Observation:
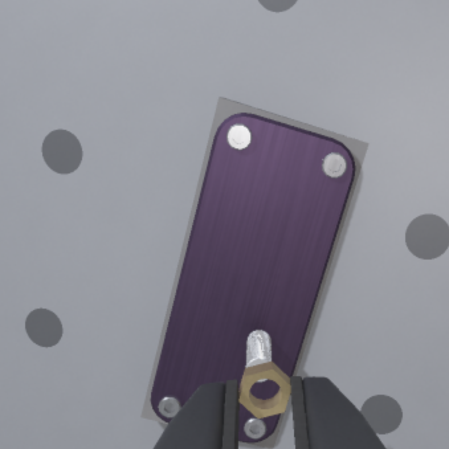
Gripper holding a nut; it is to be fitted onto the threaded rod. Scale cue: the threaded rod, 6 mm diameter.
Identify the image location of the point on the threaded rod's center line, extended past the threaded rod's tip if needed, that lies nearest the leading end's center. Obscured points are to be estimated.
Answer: (258, 393)

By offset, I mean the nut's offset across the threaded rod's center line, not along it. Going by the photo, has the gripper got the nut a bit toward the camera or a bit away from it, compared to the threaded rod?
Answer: A bit toward the camera, 1.9 mm.

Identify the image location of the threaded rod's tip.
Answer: (258, 370)

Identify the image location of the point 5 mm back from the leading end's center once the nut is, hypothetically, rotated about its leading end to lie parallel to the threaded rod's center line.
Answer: (264, 394)

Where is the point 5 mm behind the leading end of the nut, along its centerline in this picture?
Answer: (265, 394)

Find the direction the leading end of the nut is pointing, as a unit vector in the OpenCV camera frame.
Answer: [-0.08, -0.36, 0.93]

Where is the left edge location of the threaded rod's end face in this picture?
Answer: (245, 370)

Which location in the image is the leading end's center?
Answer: (264, 385)

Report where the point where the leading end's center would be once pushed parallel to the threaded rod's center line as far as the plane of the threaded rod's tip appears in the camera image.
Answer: (264, 362)

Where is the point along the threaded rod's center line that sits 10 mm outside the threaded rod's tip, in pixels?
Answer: (258, 386)

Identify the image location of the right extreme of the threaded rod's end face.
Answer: (271, 370)
